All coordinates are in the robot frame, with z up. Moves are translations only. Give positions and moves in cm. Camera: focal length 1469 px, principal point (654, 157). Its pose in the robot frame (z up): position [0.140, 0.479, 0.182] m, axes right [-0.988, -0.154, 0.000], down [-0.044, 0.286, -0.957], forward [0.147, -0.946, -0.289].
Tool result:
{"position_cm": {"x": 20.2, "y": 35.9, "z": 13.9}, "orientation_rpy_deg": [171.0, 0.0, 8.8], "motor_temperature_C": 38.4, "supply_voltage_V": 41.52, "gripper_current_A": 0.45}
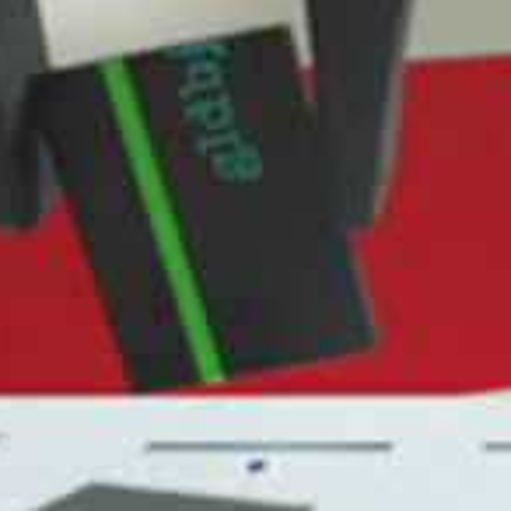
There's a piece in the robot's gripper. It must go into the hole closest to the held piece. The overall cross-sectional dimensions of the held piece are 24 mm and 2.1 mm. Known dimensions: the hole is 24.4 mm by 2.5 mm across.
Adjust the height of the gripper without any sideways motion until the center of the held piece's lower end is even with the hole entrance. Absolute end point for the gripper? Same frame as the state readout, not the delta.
{"x": 20.2, "y": 35.9, "z": 13.0}

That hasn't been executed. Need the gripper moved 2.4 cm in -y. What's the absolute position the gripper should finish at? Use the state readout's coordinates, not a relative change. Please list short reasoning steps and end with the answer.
Now at {"x": 20.2, "y": 35.9, "z": 13.9}
Move by {"x": 0.0, "y": -2.4, "z": 0.0}
x: 20.2 + 0.0 = 20.2
y: 35.9 - 2.4 = 33.5
z: 13.9 + 0.0 = 13.9
=> {"x": 20.2, "y": 33.5, "z": 13.9}
